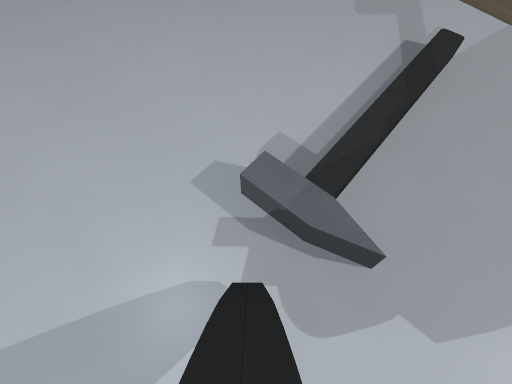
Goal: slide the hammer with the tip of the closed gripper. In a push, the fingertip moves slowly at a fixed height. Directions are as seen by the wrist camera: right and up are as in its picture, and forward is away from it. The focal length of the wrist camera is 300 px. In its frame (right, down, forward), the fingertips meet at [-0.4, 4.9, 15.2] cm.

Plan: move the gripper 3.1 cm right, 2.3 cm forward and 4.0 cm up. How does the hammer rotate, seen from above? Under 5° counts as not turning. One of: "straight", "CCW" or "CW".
straight
